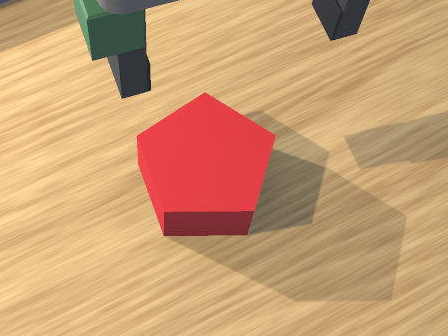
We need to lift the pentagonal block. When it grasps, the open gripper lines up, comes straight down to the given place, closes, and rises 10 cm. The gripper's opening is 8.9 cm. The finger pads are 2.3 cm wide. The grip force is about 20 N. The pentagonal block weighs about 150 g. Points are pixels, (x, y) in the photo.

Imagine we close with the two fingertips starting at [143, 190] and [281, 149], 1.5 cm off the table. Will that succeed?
Yes
